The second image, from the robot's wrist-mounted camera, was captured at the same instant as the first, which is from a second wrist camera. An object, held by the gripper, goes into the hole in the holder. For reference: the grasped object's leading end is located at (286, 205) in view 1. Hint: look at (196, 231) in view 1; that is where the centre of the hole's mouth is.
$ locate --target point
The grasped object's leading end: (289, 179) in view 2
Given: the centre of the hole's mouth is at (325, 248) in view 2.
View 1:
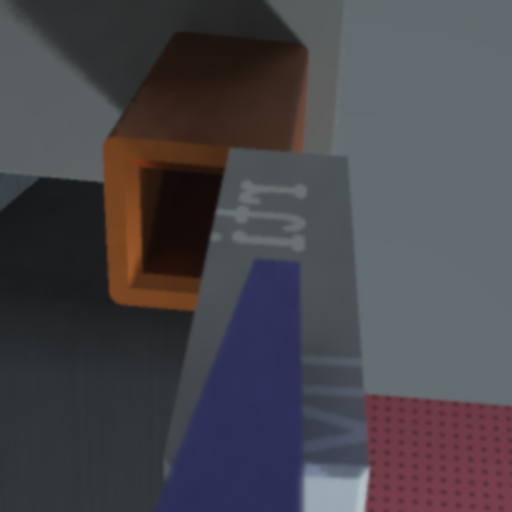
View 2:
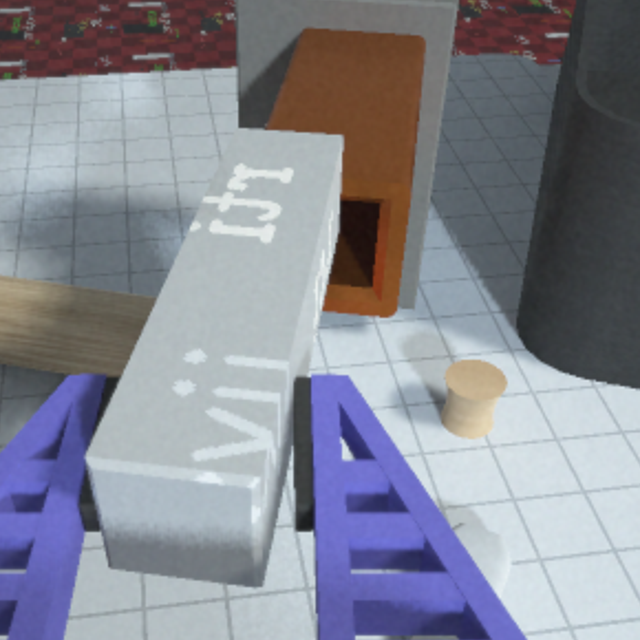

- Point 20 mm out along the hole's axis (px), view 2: (311, 313)
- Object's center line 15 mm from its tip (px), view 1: (284, 245)
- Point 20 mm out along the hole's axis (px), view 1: (177, 287)
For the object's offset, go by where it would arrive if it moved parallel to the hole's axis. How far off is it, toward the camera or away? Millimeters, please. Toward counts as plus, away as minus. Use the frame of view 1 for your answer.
+9 mm
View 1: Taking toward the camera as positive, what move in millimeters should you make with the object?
-9 mm
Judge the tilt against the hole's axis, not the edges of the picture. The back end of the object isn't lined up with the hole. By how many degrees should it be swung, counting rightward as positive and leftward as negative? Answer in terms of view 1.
-2°
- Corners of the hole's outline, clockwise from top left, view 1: (136, 171), (255, 182), (251, 288), (140, 278)
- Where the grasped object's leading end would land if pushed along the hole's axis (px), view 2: (291, 174)
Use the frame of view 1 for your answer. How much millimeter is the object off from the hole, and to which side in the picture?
13 mm to the right
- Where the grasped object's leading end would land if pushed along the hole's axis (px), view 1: (287, 201)
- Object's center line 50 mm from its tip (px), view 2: (233, 354)
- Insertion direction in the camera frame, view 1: [0.00, -0.57, 0.82]
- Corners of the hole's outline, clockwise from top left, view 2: (275, 199), (379, 208), (371, 294), (275, 284)
